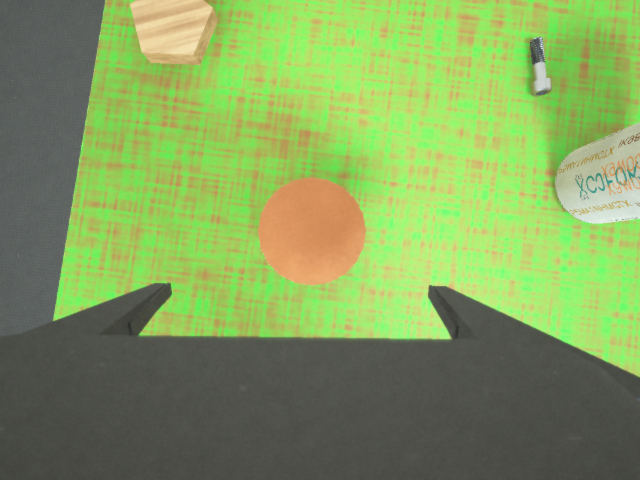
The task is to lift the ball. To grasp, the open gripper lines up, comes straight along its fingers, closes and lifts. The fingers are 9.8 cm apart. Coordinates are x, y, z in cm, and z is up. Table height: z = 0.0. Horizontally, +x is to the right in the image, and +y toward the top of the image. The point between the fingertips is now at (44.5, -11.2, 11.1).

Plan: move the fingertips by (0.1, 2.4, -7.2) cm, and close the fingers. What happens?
It's held firmly, and lifts cleanly.

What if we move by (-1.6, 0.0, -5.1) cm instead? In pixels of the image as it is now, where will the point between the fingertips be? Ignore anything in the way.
(275, 281)

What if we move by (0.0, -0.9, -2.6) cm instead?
(303, 304)

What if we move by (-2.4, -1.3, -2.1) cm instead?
(247, 314)

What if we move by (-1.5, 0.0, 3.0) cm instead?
(241, 298)

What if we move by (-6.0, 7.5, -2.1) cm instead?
(169, 117)

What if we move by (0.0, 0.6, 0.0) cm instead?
(299, 273)

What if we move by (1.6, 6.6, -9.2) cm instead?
(334, 172)

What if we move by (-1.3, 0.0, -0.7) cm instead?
(268, 288)
